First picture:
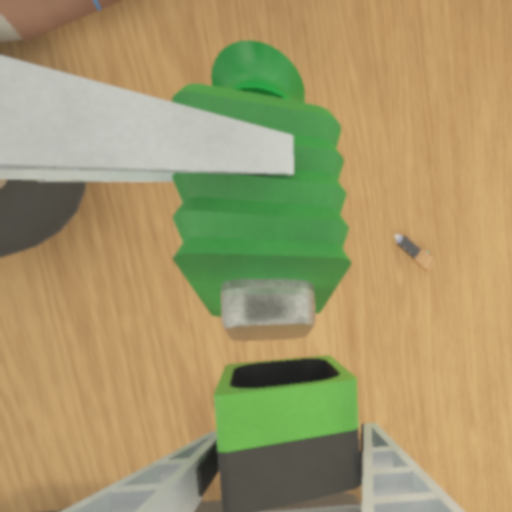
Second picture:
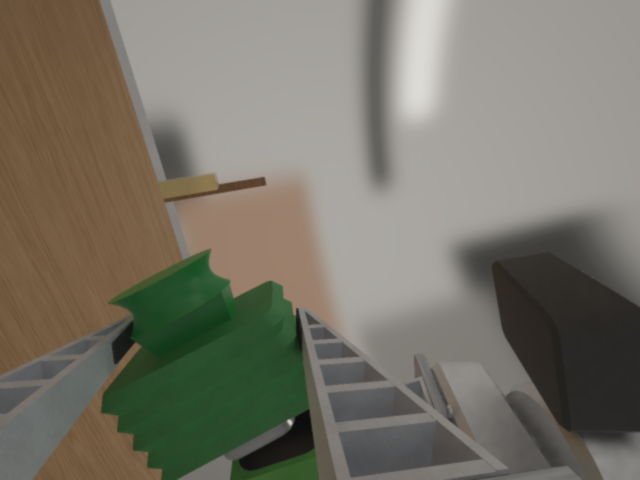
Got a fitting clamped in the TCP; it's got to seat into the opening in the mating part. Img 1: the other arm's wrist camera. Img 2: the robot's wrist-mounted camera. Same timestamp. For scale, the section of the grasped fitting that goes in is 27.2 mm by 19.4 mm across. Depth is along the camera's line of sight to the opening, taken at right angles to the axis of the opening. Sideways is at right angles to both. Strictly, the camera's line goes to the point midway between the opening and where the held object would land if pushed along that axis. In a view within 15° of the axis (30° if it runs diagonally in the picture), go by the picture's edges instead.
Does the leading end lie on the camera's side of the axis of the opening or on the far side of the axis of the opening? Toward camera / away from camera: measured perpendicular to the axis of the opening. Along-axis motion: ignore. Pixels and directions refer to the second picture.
Camera's side
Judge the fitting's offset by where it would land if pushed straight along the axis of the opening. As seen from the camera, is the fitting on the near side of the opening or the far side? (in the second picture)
near
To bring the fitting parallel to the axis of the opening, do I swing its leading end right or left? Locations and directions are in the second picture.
Left
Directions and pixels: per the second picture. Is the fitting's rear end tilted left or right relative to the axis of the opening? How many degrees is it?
Left, 14 degrees
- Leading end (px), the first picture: (270, 333)
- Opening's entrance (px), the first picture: (284, 370)
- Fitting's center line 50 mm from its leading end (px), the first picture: (262, 145)
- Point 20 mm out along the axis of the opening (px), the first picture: (280, 286)
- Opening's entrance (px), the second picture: (279, 433)
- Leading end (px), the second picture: (262, 424)
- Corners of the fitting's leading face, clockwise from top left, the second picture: (233, 420), (292, 389), (295, 428), (225, 466)
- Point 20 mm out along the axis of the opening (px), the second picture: (267, 390)
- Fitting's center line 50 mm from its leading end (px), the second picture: (188, 313)
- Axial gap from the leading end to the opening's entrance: 9 mm
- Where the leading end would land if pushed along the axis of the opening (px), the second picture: (267, 442)
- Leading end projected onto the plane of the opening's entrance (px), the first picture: (273, 368)
